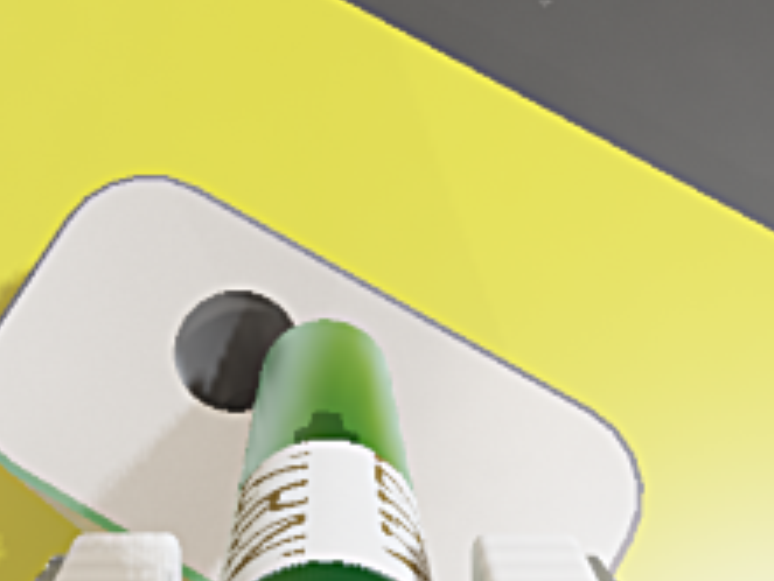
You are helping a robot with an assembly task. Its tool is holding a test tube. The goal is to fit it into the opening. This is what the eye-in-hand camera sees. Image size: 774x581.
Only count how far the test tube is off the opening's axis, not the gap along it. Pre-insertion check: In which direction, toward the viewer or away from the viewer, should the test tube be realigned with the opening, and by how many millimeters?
Away from the viewer, 8 mm
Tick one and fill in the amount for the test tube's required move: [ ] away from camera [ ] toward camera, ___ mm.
Away from camera, 8 mm
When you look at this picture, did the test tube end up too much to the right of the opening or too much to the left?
right
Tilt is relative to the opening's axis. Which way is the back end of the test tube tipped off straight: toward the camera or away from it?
The back end is tipped toward the camera.
